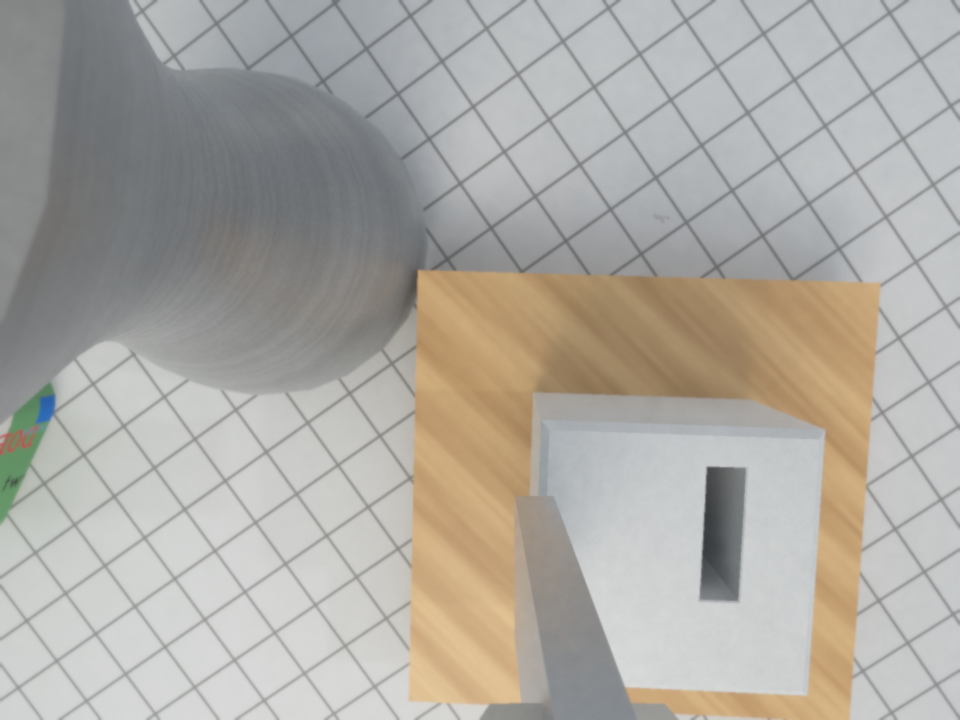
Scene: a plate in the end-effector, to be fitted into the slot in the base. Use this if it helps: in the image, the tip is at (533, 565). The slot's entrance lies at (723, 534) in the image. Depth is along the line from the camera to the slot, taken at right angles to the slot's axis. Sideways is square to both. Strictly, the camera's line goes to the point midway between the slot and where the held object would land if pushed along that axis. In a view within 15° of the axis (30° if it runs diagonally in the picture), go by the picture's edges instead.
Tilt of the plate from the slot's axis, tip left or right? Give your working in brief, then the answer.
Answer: Tip at (533, 565)
30 mm back along its center line: (552, 656)
If it were straight, that would be at (542, 654)
The difference has a component of 8.0 px right
At about 8.34 px/mm, that's 8.0 / 8.34 = 1.0 mm
Its back end leans asin(1.0 / 30) = 2° that way, so its tip points left
Answer: left

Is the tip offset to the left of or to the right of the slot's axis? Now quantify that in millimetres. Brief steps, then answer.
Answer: Tip at (533, 565), slot at (723, 534)
Gap along the axis ≈ 8.1 mm
Pushed straight in, it lands at (532, 548)
Its miss has a component of 177.3 px left
Scale that way ≈ 5.92 px/mm
Offset = 177.3 / 5.92 = 29.9 mm
Answer: 29.9 mm left

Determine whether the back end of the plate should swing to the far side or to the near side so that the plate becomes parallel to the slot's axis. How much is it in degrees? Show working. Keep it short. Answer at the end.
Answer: If it were straight, the plate would be seen about 20° from end-on
It's seen about 21° from end-on
Its back end leans 21 - 20 = 1° to the far side, so its tip points to the near side
Answer: 1 deg to the near side

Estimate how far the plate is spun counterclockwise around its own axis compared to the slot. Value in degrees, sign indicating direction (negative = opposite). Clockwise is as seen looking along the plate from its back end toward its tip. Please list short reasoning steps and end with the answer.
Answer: Across its tip, its midline runs from (514, 565) to (552, 565)
Matched to the slot, that would run from (514, 564) to (552, 565)
So it's rolled about 2° counterclockwise
Answer: +2

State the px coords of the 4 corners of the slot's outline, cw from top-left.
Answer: (707, 466), (746, 468), (738, 601), (699, 600)

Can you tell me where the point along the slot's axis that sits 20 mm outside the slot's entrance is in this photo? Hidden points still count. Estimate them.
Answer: (764, 579)

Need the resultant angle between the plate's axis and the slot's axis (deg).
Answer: 2
